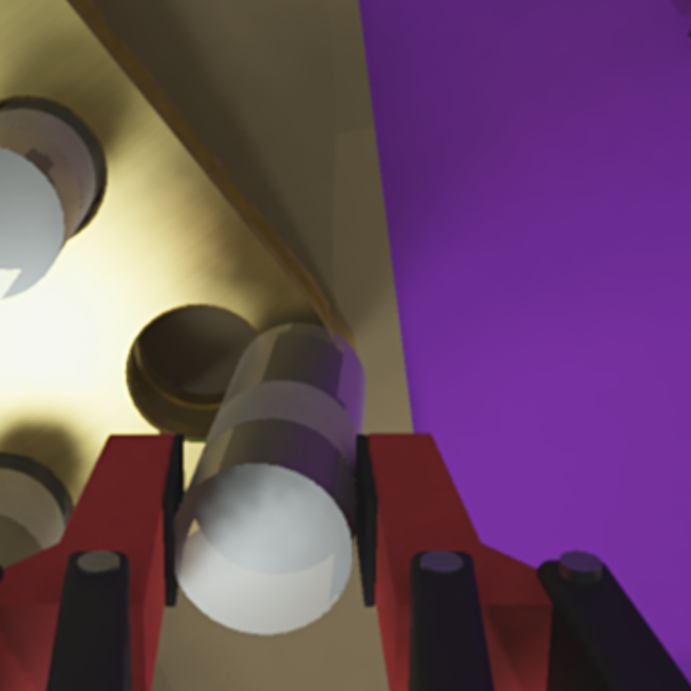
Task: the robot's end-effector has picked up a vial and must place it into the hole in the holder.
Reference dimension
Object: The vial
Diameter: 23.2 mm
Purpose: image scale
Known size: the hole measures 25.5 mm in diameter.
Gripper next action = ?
Swing the vial's tail end 6° right and 2° away from the camera, pivoting on its leading end. Move the vial 18.2 mm left. Then push it straight in.
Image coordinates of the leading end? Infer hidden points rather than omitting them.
[300, 384]
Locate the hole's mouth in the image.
[199, 374]
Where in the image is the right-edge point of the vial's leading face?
[359, 389]
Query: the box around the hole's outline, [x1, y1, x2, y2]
[128, 307, 269, 439]
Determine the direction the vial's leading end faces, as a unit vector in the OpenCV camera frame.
[0.10, -0.23, 0.97]
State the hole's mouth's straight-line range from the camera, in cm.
22.9 cm
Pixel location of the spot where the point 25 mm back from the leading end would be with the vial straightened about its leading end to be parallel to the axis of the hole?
[304, 441]
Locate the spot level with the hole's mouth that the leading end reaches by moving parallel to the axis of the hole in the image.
[300, 376]
